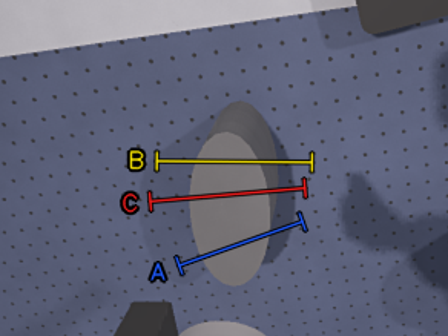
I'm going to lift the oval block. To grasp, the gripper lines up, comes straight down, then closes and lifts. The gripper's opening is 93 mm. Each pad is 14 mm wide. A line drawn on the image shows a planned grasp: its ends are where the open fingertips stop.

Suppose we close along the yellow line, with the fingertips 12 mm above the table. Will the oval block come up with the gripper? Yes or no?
Yes
